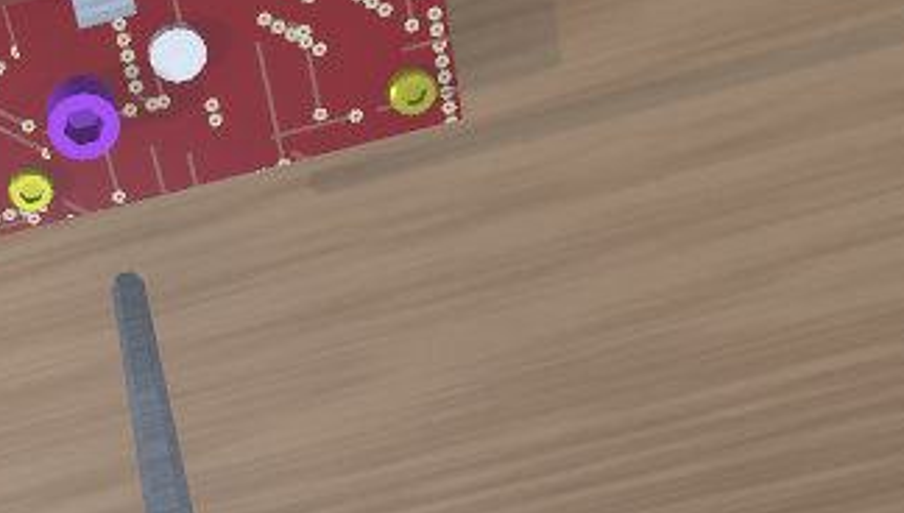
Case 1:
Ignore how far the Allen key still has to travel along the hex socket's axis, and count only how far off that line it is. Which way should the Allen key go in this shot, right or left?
It should go left.

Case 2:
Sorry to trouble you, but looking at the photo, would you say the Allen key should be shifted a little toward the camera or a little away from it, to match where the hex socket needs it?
toward

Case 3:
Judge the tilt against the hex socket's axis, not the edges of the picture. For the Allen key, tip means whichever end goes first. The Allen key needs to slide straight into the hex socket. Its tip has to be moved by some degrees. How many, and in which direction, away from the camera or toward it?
5.5 degrees, toward the camera.

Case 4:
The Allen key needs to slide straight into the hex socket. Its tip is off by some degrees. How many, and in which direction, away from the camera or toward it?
5.5 degrees, away from the camera.

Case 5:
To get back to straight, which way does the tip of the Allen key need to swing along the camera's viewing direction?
Toward the camera
